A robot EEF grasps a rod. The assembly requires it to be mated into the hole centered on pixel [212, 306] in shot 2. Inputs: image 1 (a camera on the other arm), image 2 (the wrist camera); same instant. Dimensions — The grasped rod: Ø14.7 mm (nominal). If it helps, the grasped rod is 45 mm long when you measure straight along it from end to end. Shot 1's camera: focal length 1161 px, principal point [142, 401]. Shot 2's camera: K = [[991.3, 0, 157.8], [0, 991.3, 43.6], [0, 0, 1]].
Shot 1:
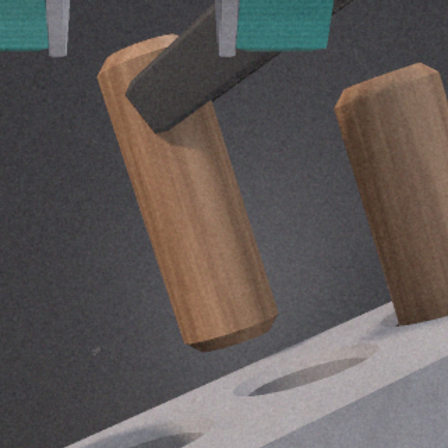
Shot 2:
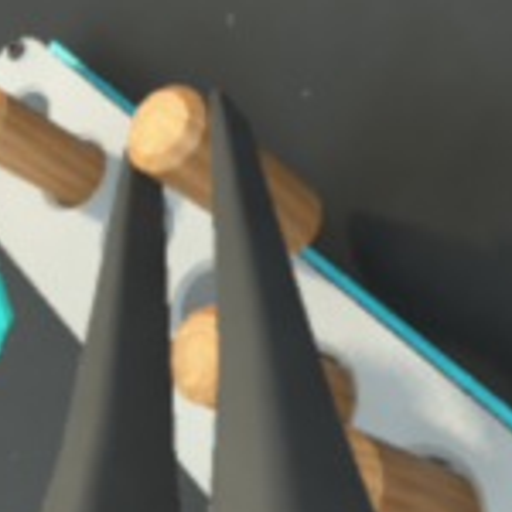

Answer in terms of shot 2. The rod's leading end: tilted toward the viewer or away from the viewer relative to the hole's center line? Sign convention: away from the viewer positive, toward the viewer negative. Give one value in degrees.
1

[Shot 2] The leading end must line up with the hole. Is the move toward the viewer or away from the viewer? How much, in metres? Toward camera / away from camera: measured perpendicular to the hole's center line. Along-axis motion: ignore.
0.009 m away

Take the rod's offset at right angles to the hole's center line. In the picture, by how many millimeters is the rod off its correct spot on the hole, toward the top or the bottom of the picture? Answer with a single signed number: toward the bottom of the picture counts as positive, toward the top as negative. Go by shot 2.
-21 mm

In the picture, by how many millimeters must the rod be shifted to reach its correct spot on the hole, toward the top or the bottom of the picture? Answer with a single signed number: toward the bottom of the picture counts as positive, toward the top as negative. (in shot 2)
+21 mm

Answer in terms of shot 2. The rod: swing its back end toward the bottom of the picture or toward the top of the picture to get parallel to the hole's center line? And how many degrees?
1° down
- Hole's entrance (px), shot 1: [304, 369]
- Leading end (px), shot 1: [235, 340]
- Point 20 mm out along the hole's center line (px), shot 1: [258, 223]
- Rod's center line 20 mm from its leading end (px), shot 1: [193, 211]
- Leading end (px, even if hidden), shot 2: [289, 221]
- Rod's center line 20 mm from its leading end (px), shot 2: [236, 181]
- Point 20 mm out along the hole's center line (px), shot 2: [151, 275]
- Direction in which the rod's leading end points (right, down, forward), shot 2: [0.55, 0.47, 0.69]
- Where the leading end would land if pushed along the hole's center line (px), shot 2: [298, 227]
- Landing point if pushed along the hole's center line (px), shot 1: [242, 362]

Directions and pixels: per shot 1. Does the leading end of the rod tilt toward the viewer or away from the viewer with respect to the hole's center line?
Toward
